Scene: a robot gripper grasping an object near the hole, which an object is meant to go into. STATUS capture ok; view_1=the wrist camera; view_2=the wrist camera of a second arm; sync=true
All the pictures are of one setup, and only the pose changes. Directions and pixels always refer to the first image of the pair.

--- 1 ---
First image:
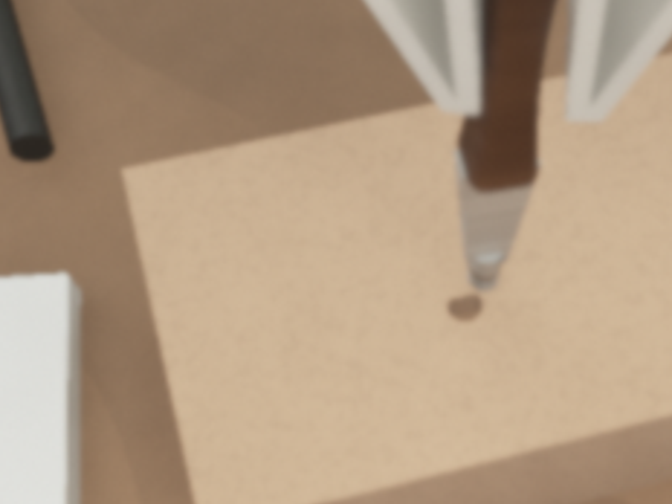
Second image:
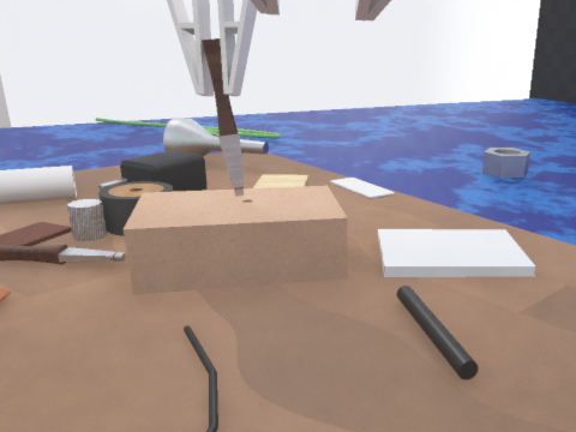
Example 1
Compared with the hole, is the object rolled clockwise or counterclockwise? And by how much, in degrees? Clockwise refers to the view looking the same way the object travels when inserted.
1° counterclockwise
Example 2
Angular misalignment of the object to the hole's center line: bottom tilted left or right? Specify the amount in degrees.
7° left
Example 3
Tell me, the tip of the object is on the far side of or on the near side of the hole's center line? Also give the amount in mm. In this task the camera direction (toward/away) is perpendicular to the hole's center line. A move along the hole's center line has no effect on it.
2.1 mm to the far side

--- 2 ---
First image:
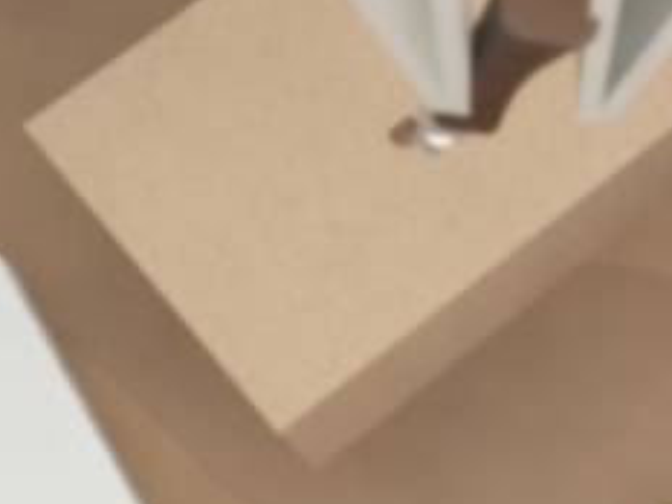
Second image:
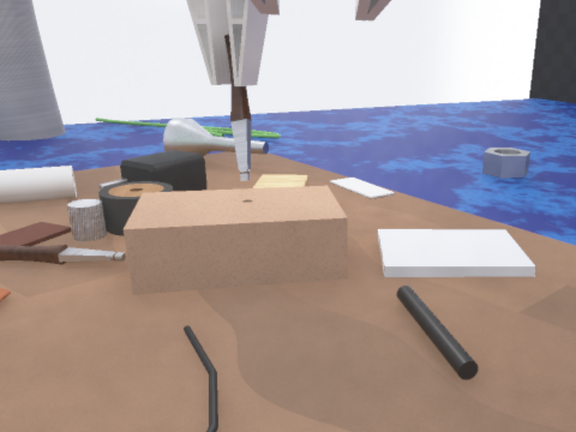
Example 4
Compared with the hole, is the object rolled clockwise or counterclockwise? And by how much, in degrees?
41° clockwise
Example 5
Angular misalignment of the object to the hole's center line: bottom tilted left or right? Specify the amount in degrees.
10° left
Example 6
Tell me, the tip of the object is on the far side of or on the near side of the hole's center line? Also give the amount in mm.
5.6 mm to the near side

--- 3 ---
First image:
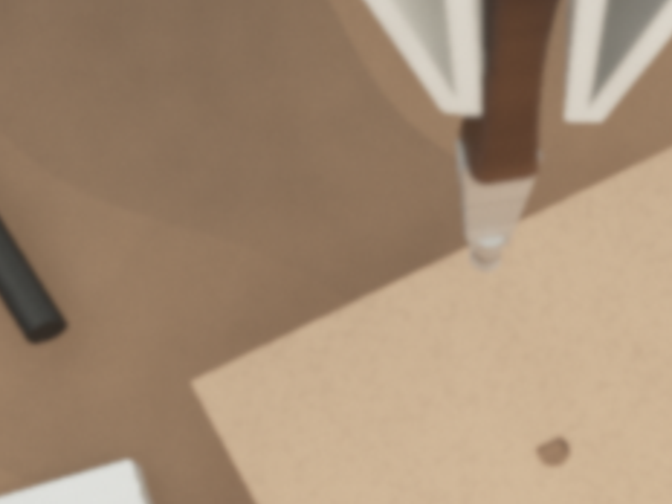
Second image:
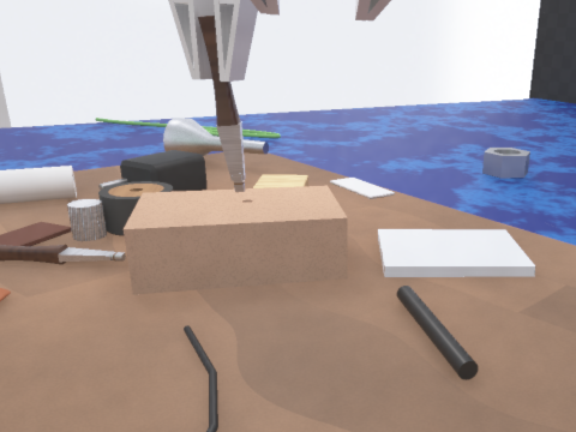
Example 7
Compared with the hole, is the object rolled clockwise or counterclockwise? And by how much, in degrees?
15° clockwise
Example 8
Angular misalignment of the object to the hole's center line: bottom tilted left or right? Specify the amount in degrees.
3° left
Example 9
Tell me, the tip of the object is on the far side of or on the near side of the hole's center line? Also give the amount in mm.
23.1 mm to the far side

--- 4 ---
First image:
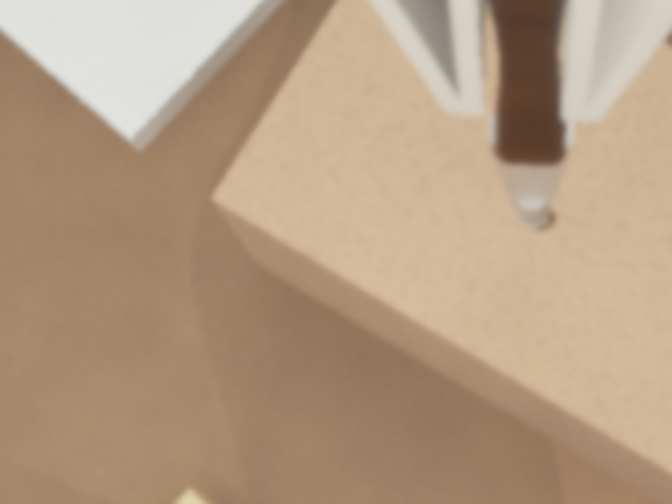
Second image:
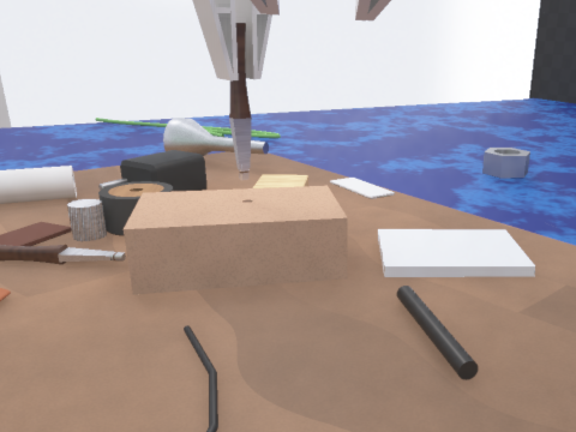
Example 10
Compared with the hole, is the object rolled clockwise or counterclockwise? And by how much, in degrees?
29° counterclockwise
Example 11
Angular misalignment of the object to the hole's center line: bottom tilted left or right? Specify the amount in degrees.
1° right
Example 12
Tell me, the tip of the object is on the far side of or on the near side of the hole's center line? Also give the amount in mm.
3.4 mm to the near side
